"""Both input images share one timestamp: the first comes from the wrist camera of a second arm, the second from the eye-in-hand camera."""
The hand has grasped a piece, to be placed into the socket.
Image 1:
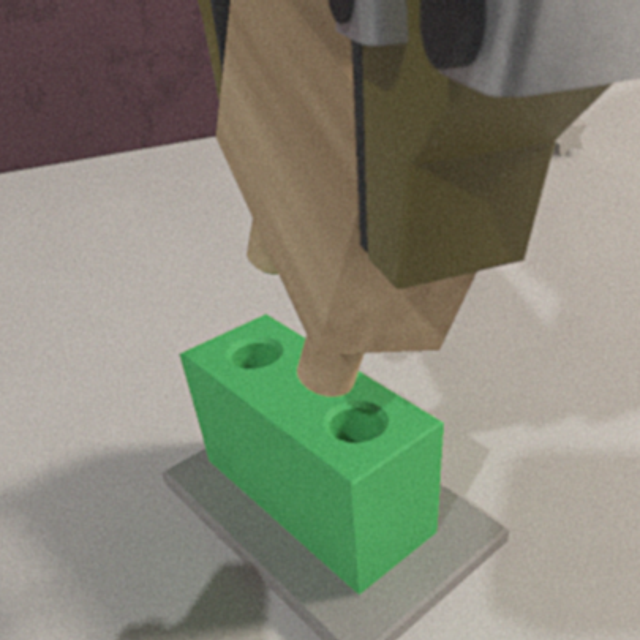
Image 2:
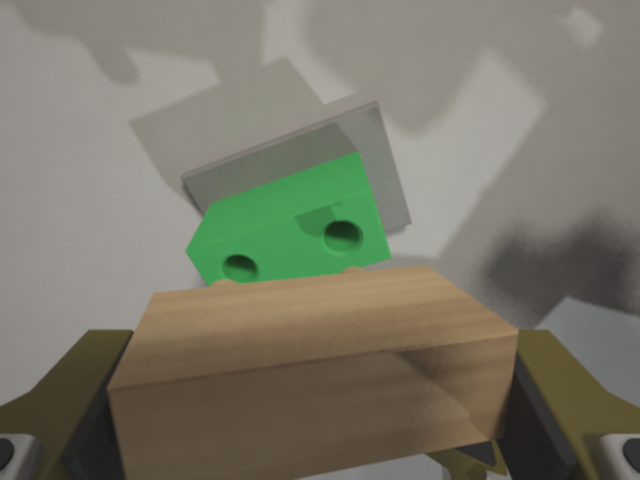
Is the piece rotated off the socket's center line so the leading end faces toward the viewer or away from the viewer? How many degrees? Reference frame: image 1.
Away, 8 degrees
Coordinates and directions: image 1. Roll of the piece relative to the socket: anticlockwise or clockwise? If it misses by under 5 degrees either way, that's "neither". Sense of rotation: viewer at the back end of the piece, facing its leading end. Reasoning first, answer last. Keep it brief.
Across its leading end, its midline runs from (271, 316) to (319, 315)
Matched to the socket, that would run from (275, 322) to (315, 310)
So it's rolled about 20° clockwise
So: Clockwise
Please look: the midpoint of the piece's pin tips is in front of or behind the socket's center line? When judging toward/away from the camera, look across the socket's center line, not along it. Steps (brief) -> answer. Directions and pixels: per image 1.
Image 1: leading end at (295, 315), socket at (301, 384)
Image 2: leading end at (290, 289), socket at (288, 255)
Let g be the gap along the axis, d the offset away from image 1's camera, and s the offset to the right in image 1
s ≈ 0.4 mm
In image 1 it looks 11.2 mm out along the axis: 0.81 g + 0.59 d = 11.2
In image 2 it looks 1.3 mm across the axis (right is positive): -0.99 d + 0.11 s = 1.3
Solving: g = 14.8 mm, d = -1.3 mm
So: In front
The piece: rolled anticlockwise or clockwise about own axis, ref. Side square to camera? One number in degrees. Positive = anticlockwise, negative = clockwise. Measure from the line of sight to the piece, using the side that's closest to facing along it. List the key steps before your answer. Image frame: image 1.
Across its leading end, its midline runs from (271, 316) to (319, 315)
Square to the camera, that would run from (270, 308) to (320, 323)
So it's rolled about 26° anticlockwise
So: 26
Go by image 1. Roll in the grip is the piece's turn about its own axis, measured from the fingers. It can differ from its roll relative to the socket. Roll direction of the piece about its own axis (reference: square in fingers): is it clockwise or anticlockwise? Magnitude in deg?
Anticlockwise, 2 degrees
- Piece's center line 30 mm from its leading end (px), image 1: (341, 135)
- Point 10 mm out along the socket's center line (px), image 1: (295, 337)
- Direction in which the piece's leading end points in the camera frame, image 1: [-0.30, 0.63, 0.71]
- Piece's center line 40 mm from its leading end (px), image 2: (330, 405)
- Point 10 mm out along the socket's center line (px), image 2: (286, 277)
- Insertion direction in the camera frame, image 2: [0.00, -0.51, 0.86]
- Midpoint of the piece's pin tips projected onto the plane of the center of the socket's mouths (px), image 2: (293, 254)
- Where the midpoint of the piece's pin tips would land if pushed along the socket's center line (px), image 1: (304, 388)
